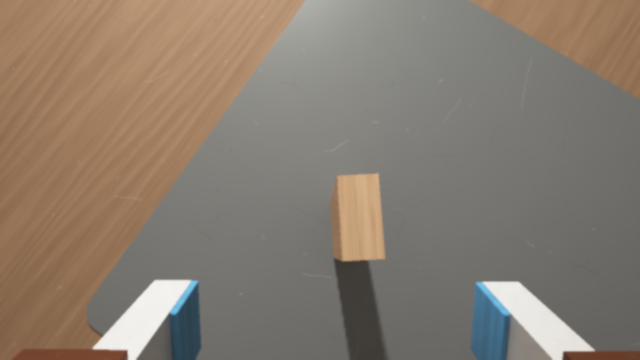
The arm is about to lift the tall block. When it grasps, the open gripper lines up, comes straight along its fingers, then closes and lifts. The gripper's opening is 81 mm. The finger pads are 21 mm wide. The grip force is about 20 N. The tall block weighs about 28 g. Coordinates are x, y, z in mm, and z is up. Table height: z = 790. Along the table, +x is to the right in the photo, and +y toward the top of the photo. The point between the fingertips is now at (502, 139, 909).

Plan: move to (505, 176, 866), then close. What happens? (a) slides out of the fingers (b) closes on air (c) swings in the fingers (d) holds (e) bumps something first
d
